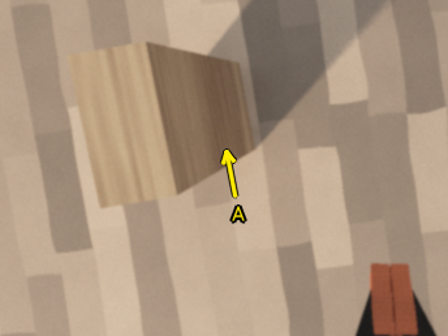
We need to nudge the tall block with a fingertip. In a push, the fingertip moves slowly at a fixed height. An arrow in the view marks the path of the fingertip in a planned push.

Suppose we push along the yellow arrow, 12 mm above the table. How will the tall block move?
It slides along with almost no turn.
